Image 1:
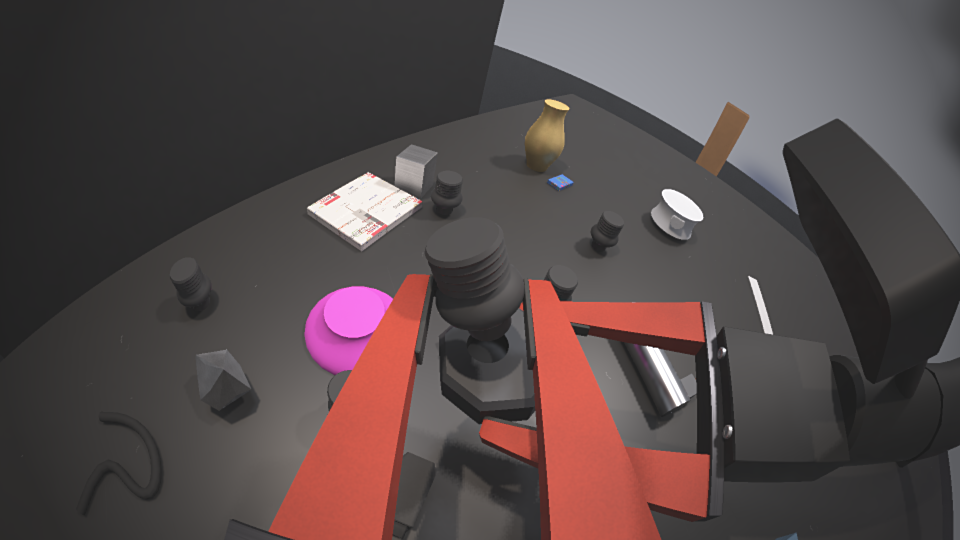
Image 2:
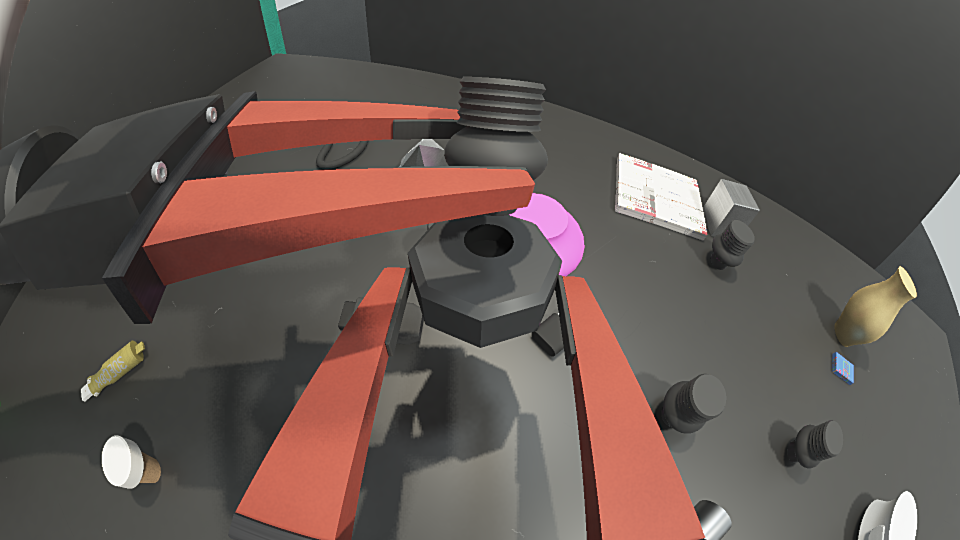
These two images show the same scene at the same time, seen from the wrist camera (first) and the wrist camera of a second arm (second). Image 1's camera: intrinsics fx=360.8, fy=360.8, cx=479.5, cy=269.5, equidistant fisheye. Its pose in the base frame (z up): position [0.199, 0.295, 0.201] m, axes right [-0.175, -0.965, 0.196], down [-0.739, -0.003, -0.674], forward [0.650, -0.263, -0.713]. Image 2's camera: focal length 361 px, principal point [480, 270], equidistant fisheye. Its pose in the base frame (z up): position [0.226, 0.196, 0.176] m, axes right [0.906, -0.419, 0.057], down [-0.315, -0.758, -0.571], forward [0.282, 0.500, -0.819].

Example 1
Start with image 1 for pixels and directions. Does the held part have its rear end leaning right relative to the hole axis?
no
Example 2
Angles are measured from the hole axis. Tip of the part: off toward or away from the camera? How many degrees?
Toward, 6°
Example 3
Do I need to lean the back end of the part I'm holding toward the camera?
Yes.
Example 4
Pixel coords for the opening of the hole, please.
[487, 344]
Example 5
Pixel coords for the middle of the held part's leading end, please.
[489, 324]
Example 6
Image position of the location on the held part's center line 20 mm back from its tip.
[475, 281]
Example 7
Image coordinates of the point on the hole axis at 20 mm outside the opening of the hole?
[491, 312]
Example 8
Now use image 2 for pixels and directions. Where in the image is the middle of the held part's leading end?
[491, 207]
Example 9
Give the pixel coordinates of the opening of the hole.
[488, 239]
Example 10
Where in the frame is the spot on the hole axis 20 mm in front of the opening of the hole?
[491, 186]
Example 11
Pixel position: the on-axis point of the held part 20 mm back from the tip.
[497, 138]
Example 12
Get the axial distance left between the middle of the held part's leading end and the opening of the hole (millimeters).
13
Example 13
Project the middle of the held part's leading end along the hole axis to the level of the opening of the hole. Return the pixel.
[489, 239]
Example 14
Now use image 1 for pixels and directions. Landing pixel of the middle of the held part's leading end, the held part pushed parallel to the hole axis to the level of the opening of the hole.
[487, 344]
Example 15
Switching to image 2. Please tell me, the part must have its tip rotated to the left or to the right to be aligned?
To the right.
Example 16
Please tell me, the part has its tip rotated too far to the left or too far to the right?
Too far to the left.
